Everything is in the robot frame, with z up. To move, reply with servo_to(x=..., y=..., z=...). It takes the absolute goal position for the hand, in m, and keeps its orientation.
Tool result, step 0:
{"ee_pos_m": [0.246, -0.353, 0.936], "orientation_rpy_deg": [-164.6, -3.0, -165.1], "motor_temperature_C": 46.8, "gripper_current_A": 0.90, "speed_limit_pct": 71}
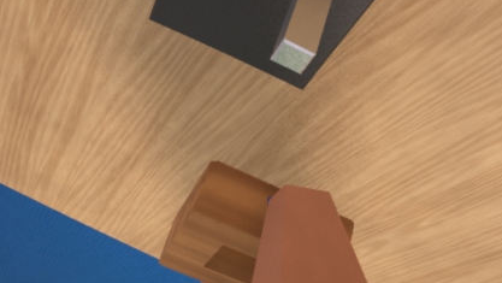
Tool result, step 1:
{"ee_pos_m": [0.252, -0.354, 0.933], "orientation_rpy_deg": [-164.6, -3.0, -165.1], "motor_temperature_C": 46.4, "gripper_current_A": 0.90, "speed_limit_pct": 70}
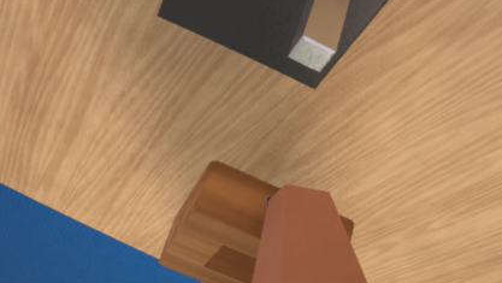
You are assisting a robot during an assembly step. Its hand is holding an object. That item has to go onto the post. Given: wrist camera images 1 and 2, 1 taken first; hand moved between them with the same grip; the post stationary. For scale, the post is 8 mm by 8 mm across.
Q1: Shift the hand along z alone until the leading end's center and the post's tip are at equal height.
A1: servo_to(x=0.252, y=-0.354, z=0.891)
